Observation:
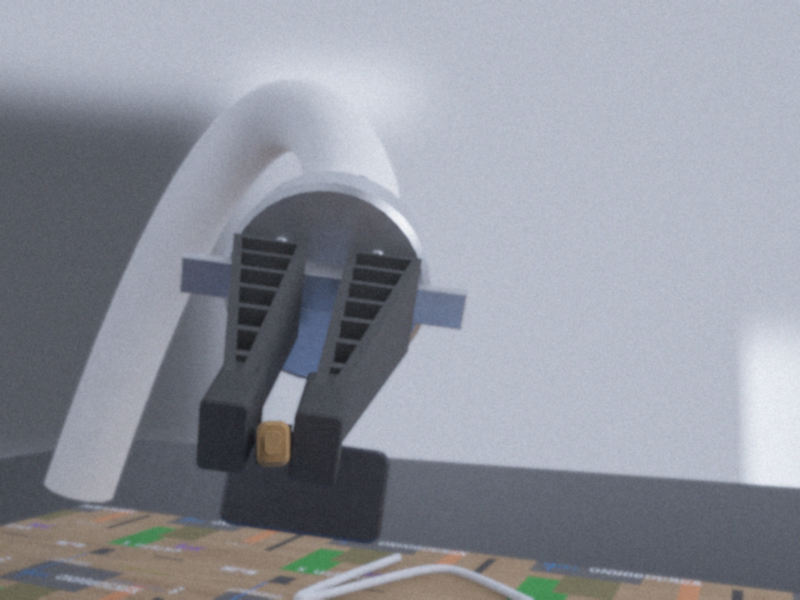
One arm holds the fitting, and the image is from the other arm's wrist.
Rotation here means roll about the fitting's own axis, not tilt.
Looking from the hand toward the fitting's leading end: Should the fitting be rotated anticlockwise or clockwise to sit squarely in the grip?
anticlockwise
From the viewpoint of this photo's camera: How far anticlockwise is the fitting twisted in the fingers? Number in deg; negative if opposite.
9
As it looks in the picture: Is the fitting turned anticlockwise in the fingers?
yes
